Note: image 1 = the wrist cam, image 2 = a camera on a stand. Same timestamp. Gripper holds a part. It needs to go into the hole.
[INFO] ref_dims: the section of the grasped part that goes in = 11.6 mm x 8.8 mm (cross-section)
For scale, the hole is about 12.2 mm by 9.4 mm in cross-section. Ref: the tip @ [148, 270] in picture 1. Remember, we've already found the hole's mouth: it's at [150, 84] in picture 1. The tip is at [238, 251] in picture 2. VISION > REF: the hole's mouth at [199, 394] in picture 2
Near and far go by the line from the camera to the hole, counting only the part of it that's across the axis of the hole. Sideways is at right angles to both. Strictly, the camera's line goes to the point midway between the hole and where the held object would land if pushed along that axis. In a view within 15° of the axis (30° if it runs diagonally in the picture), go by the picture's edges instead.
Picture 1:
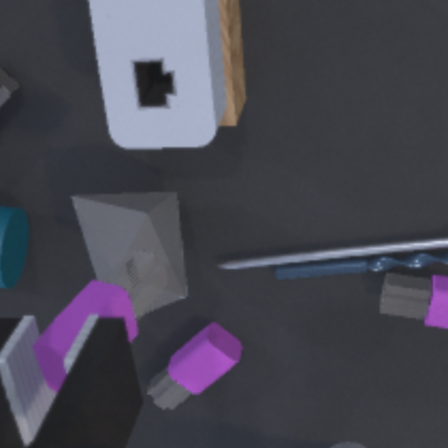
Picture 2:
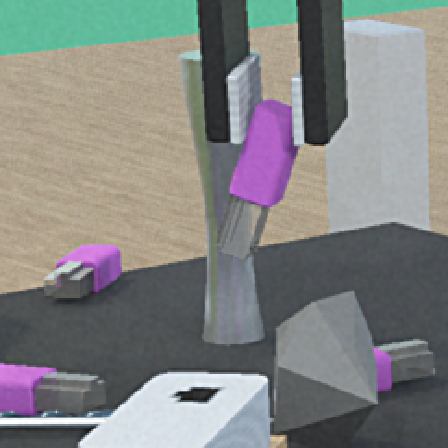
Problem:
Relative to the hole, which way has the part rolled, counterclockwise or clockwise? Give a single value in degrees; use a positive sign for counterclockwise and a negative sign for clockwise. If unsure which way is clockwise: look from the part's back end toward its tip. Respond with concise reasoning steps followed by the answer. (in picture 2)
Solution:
Across its tip, its midline runs from [221, 245] to [254, 257]
Matched to the hole, that would run from [221, 245] to [254, 258]
So it's rolled about 1° counterclockwise
Answer: 1
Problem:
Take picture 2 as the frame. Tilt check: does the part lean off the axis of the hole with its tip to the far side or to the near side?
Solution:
Far side
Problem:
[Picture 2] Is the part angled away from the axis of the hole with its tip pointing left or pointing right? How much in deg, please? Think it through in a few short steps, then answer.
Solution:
Tip at [238, 251]
30 mm back along its center line: [273, 140]
If it were straight, that would be at [232, 133]
The difference has a component of 40.5 px right
At about 4.16 px/mm, that's 40.5 / 4.16 = 9.7 mm
Its back end leans asin(9.7 / 30) = 19° that way, so its tip points left
Answer: 19 degrees left
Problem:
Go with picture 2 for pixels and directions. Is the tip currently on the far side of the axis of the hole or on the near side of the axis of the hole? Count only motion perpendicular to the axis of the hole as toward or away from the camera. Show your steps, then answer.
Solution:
Picture 2: tip at [238, 251], hole at [199, 394]
Picture 1: tip at [148, 270], hole at [150, 84]
Let g be the gap along the axis, d the offset away from picture 2's camera, and s the offset to the right in picture 2
s ≈ 10.8 mm
In picture 2 it looks 34.9 mm out along the axis: 0.96 g + 0.28 d = 34.9
In picture 1 it looks 23.1 mm across the axis (right is positive): 0.81 d - 0.58 s = 23.1
Solving: g = 25.8 mm, d = 36.3 mm
Answer: Far side
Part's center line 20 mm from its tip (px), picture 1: [103, 320]
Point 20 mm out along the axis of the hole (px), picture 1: [128, 119]
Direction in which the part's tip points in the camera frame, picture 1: [0.32, -0.62, 0.71]
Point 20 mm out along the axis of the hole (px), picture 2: [195, 312]
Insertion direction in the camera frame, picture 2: [-0.01, 0.97, 0.25]
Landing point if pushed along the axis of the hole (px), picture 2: [243, 351]
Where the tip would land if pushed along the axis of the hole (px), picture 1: [171, 213]
